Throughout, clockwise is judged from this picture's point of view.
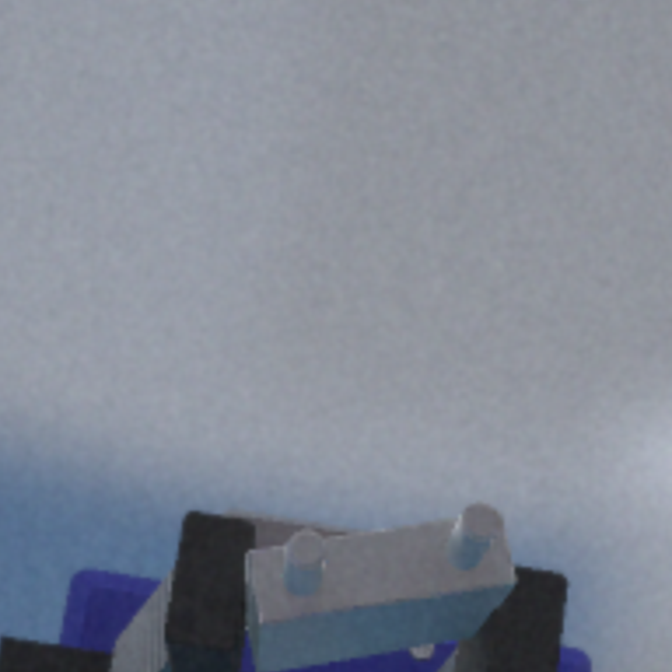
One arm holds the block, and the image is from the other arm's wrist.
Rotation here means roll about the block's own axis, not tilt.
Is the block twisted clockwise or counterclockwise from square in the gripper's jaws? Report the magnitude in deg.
Counterclockwise, 19°
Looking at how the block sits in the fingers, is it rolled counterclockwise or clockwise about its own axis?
Counterclockwise
